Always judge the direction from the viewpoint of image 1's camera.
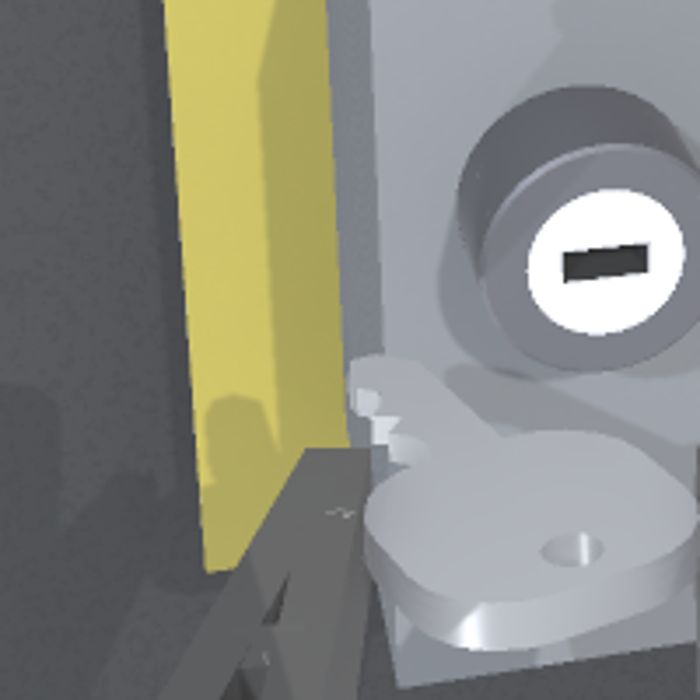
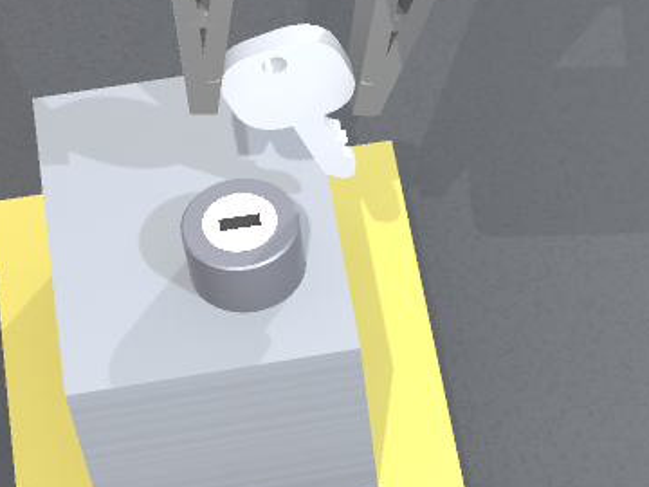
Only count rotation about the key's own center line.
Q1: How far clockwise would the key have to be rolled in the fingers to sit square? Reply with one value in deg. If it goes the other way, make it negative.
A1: 3
